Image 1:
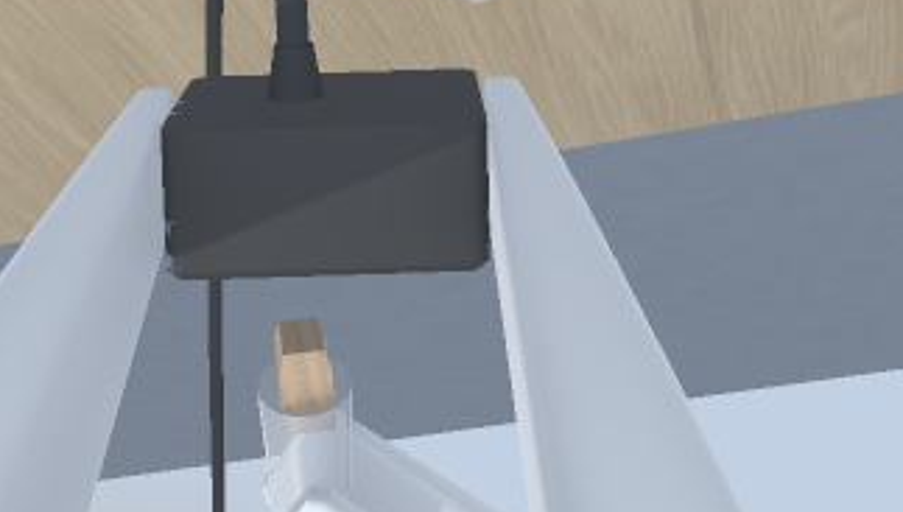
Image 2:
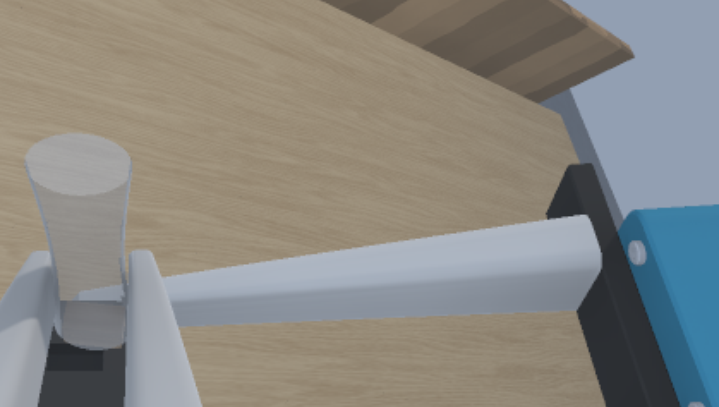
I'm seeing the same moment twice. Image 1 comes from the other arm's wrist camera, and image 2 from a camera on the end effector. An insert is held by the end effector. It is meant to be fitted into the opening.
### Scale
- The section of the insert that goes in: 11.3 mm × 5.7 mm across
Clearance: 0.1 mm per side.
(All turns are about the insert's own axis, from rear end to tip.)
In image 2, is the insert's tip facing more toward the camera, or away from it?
away
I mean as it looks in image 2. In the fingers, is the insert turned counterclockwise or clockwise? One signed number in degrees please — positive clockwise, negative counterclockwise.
7
